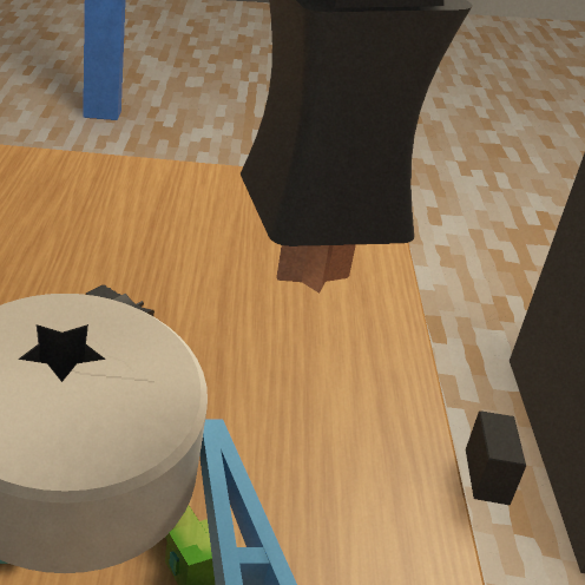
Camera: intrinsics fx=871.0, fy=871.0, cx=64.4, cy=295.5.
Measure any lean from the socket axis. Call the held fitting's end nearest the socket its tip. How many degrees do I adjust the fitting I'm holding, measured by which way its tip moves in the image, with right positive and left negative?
-2°
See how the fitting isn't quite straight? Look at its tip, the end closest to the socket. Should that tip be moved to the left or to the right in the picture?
Left
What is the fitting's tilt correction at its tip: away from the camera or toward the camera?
The tip needs 6° away from the camera.
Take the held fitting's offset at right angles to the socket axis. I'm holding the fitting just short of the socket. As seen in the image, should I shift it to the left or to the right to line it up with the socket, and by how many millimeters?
To the left, 32 mm
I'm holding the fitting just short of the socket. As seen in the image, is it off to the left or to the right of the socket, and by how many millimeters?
To the right, 32 mm
